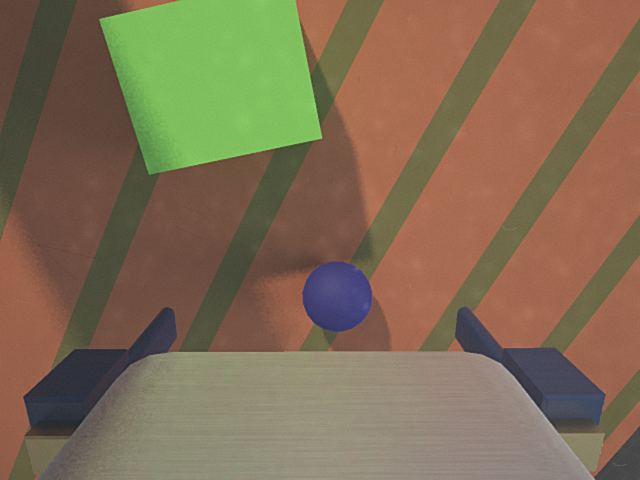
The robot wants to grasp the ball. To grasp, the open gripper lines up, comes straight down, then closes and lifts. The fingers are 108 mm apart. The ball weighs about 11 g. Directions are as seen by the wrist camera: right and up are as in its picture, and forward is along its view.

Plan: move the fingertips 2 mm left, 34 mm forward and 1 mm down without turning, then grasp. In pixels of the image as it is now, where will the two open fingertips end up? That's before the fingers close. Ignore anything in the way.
(197, 311) and (426, 311)

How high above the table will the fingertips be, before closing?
19 mm

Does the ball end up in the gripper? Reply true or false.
true
